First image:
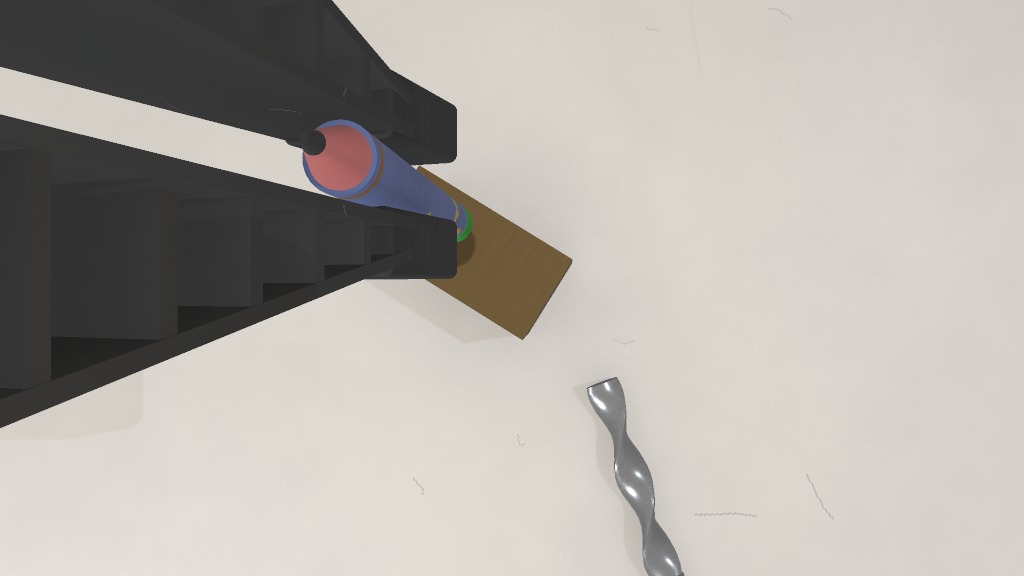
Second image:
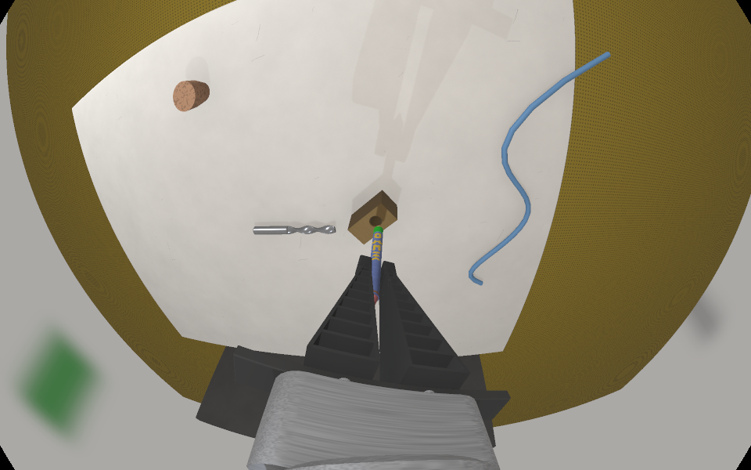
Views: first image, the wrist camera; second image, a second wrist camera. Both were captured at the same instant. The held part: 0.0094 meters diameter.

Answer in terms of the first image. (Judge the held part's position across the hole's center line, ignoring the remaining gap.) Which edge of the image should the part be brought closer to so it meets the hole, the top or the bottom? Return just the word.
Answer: bottom
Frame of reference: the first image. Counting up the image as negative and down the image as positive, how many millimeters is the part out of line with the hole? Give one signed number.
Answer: -4.1 mm
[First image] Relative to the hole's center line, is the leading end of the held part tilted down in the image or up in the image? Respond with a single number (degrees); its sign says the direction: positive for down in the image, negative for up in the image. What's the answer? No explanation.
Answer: 0
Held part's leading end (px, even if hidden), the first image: [454, 223]
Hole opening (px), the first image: [451, 242]
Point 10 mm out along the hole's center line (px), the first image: [445, 240]
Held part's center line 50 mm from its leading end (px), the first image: [410, 198]
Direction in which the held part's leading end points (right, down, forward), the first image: [0.07, 0.00, 1.00]
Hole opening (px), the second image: [375, 221]
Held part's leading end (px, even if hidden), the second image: [378, 229]
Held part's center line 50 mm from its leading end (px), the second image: [375, 261]
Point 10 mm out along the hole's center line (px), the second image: [375, 226]
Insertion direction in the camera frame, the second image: [0.06, -0.55, 0.83]
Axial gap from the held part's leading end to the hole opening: 10.3 mm
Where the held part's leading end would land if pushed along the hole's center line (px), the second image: [378, 224]
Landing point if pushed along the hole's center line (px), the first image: [460, 227]
